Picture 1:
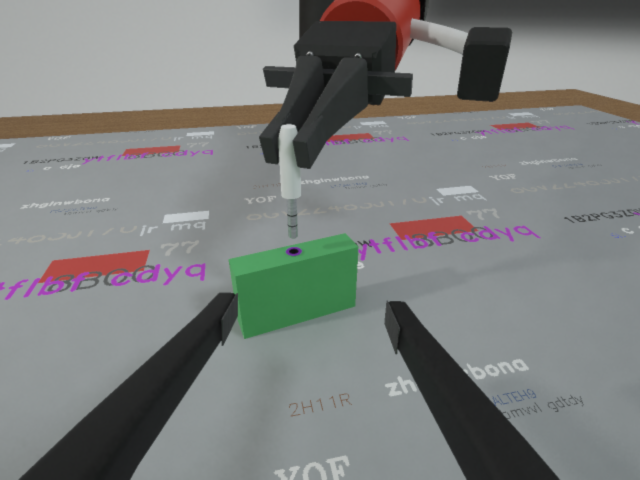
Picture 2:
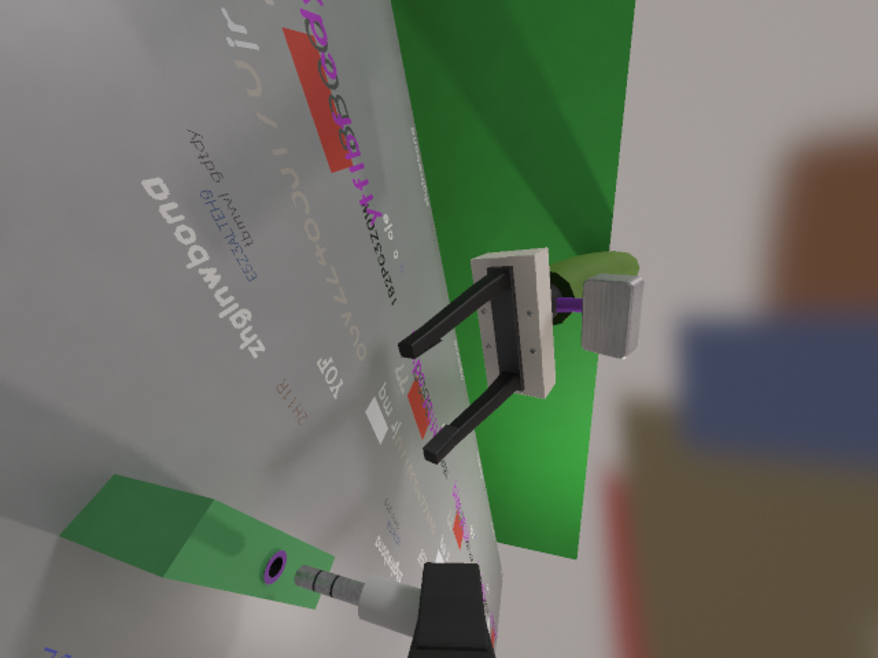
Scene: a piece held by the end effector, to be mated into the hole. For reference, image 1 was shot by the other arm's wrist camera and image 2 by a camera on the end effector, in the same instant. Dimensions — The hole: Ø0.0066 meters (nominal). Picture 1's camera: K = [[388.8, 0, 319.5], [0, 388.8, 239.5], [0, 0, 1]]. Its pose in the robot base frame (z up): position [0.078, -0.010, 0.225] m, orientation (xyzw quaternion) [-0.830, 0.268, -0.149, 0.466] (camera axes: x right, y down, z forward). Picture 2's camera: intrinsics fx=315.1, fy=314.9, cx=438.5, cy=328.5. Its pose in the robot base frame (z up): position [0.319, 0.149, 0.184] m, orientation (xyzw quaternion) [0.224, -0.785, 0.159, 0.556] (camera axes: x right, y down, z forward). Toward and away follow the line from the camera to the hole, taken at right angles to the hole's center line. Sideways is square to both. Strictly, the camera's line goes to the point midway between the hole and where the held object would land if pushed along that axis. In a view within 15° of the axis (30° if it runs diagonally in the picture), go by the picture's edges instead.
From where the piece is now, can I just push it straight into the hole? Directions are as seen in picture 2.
Yes. It's lined up and straight, so guide it straight in.
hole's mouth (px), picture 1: (293, 251)
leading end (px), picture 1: (293, 236)
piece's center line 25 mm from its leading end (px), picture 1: (291, 202)
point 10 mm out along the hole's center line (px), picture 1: (293, 238)
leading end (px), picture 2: (298, 574)
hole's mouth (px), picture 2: (275, 567)
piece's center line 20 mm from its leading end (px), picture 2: (343, 588)
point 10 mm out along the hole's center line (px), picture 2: (296, 573)
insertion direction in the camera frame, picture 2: [-0.94, 0.00, 0.33]
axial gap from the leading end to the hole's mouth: 11.2 mm
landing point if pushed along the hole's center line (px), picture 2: (275, 566)
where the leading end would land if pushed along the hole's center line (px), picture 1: (293, 251)
